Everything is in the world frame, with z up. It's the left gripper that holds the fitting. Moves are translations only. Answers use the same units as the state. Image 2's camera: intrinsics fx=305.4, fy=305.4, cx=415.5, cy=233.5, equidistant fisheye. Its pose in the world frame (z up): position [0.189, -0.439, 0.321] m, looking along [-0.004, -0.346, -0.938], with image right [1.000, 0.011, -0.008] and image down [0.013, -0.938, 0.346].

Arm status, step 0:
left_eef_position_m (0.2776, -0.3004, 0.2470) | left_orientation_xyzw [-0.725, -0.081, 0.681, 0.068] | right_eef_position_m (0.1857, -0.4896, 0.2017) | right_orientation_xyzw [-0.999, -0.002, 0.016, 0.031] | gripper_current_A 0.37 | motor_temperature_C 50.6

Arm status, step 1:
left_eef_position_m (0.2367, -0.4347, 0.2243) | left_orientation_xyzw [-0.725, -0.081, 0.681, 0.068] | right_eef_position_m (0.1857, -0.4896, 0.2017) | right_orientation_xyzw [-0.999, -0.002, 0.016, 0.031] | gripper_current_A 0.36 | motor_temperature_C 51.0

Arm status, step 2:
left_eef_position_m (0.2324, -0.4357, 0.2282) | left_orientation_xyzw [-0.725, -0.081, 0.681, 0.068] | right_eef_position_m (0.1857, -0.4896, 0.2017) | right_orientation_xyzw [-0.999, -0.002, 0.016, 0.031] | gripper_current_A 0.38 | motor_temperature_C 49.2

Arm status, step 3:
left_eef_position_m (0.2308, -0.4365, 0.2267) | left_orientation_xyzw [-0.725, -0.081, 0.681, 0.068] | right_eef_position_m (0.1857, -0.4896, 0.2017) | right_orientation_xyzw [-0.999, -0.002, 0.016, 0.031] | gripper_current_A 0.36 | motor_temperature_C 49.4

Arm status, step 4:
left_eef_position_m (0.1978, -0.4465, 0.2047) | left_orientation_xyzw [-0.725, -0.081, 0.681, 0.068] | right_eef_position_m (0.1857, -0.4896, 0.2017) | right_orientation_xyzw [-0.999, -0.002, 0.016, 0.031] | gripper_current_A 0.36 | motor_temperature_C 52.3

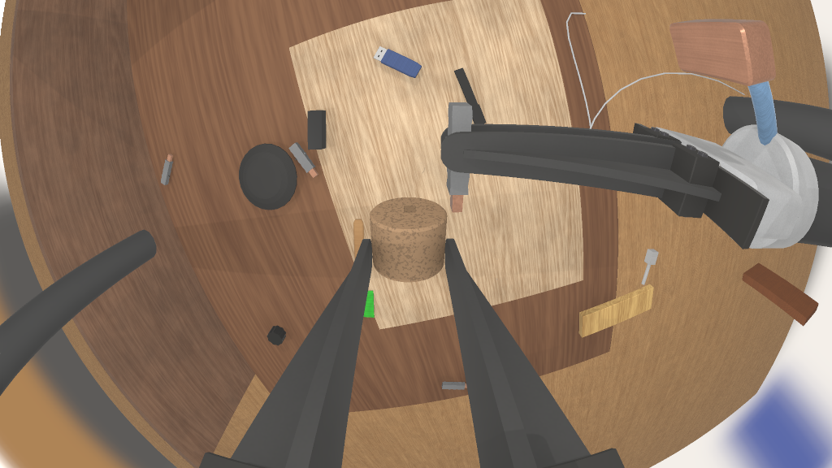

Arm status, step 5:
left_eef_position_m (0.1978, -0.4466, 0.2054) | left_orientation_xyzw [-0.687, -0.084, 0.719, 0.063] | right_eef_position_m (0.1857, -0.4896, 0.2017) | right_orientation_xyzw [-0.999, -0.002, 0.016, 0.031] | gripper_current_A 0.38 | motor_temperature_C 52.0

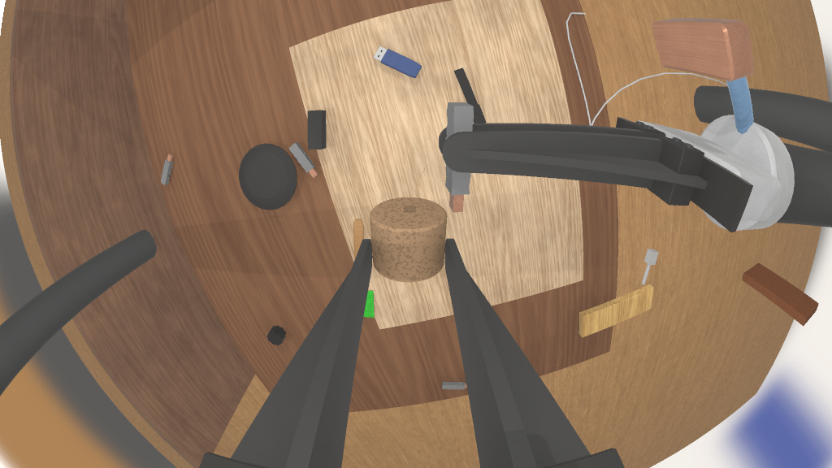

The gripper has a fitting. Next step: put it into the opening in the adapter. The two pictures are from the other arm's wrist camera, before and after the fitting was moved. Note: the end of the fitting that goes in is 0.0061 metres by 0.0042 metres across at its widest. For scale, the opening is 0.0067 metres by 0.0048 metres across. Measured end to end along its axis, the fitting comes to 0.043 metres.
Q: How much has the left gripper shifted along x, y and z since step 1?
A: (-0.0389, -0.0119, -0.0189)
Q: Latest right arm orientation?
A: [-0.999, -0.002, 0.016, 0.031]
